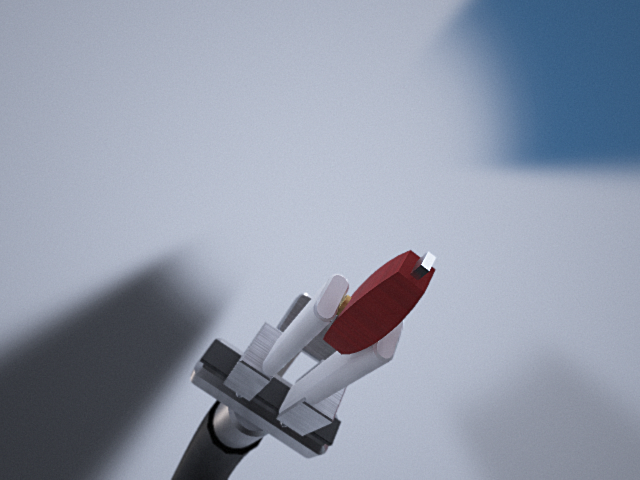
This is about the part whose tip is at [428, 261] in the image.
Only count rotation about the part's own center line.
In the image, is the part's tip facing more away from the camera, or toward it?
toward
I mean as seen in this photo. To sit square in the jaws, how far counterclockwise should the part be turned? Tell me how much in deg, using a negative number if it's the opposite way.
6
